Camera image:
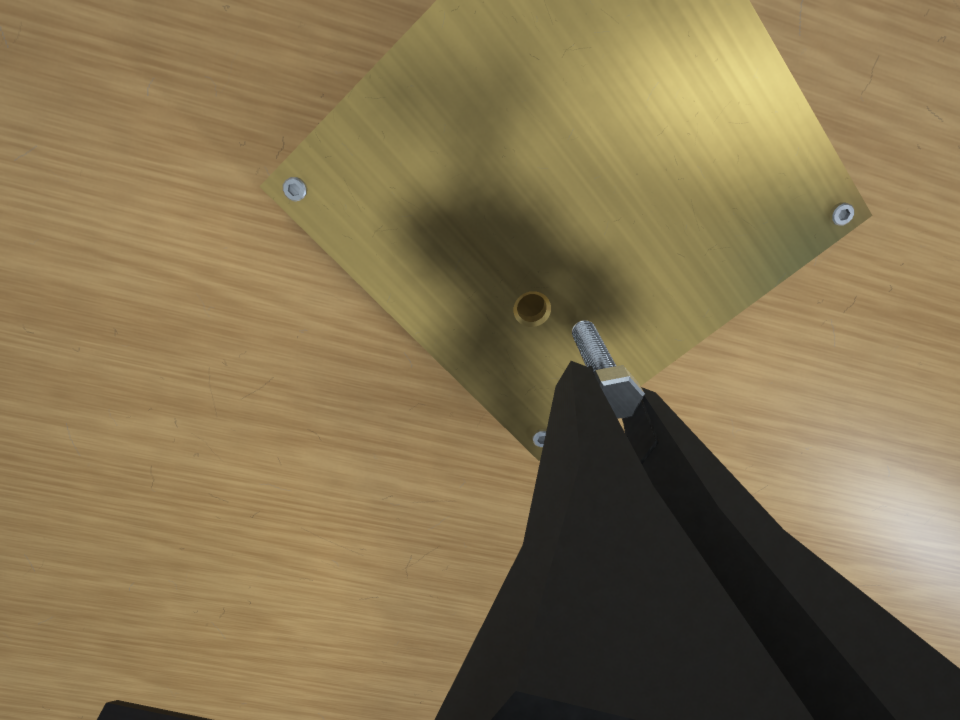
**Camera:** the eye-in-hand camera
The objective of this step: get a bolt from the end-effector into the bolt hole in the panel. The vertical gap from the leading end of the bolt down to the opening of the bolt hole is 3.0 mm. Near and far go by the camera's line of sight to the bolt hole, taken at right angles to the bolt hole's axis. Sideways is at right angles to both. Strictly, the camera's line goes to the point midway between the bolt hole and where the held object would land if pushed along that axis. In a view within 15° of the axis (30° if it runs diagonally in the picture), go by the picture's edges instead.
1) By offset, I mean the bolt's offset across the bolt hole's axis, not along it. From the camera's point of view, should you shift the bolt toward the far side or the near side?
The near side
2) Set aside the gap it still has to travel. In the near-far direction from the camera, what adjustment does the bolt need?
Move it nearer the camera.
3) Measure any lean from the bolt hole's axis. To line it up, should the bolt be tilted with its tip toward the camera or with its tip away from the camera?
Tilt it 4° with its tip away from the camera.
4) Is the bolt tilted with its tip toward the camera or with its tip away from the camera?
It's tilted 4° with its tip toward the camera.
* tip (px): (583, 330)
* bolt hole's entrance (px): (532, 309)
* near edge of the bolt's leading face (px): (579, 321)
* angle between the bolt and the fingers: 5°
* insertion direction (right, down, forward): [-0.04, -0.41, 0.91]
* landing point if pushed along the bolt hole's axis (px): (581, 326)
